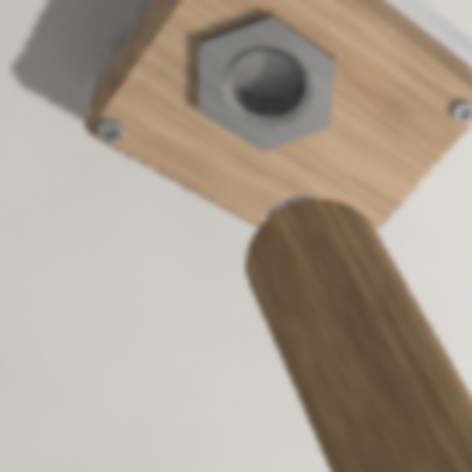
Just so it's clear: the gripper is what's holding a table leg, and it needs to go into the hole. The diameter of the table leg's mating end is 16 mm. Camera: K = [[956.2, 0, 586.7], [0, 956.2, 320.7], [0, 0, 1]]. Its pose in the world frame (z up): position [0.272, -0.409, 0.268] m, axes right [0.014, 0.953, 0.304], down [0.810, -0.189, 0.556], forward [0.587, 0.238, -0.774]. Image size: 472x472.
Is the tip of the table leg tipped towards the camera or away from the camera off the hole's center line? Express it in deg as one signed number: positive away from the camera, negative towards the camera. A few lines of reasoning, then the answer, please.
Tip at [301, 233]
50 mm back along its center line: [370, 370]
If it were straight, that would be at [308, 412]
The difference has a component of 34.6 px towards the camera
At about 4.88 px/mm, that's 34.6 / 4.88 = 7.1 mm
Its back end leans asin(7.1 / 50) = 8° that way, so its tip points away from the camera
=> 8
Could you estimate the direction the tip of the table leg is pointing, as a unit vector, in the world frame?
[0.04, -0.14, -0.99]
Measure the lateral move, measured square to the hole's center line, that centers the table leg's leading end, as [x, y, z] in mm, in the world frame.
[-2.3, -6.1, -0.2]
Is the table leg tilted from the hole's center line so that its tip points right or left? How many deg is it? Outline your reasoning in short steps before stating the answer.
Tip at [301, 233]
50 mm back along its center line: [370, 370]
If it were straight, that would be at [308, 412]
The difference has a component of 62.1 px right
At about 6.77 px/mm, that's 62.1 / 6.77 = 9.2 mm
Its back end leans asin(9.2 / 50) = 11° that way, so its tip points left
=> left, 11°
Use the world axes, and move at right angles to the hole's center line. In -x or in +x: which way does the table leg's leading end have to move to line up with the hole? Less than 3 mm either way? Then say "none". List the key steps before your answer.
Move right ≈ -6.4 mm, along [0.18, 0.98, 0.05]
Move away from the camera ≈ -1.2 mm, along [0.98, -0.18, -0.07]
x: -6.4 × 0.18 + -1.2 × 0.98 = -2.3 mm
=> none
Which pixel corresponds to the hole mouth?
[267, 88]
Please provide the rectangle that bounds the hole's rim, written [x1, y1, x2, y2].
[229, 53, 305, 121]
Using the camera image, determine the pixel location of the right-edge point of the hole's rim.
[305, 90]
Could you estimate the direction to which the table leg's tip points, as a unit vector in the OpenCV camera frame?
[-0.44, -0.49, 0.76]
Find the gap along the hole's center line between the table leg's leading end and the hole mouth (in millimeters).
60.6 mm
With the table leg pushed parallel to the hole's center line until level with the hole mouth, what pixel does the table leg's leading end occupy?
[296, 94]
